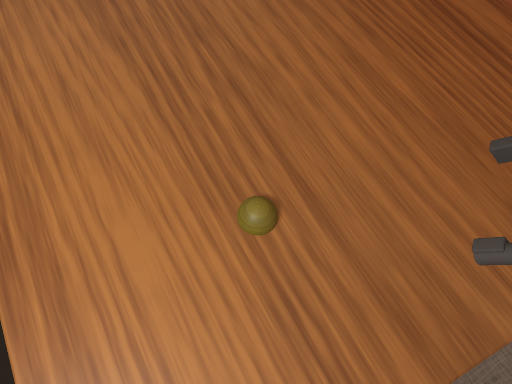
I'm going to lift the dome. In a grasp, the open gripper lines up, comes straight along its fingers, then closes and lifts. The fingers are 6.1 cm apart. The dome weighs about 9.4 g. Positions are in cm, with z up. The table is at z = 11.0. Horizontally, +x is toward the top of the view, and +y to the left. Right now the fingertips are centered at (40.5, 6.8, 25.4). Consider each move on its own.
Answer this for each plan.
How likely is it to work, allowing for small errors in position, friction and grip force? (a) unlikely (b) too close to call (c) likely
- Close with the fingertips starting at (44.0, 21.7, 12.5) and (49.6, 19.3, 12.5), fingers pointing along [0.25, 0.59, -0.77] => b
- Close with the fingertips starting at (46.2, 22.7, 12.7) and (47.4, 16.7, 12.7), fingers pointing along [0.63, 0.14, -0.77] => a
